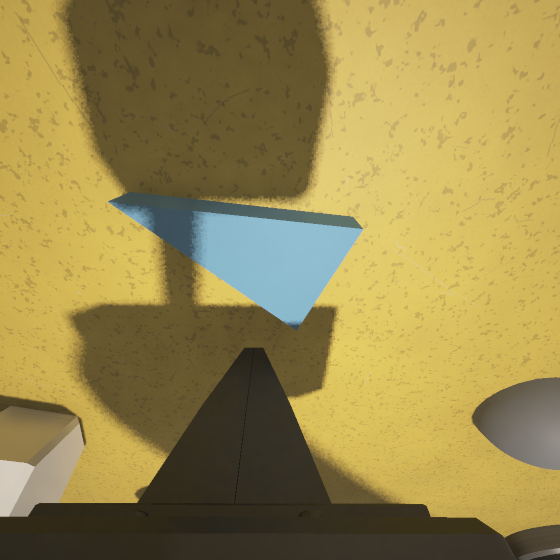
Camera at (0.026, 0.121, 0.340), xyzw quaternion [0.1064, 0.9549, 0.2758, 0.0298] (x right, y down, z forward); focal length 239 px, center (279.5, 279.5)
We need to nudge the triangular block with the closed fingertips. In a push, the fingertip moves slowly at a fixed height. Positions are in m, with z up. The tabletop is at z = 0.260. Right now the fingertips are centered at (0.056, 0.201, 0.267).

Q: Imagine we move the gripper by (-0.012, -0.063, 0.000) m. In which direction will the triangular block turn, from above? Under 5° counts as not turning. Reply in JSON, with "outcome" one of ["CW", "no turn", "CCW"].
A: {"outcome": "CW"}
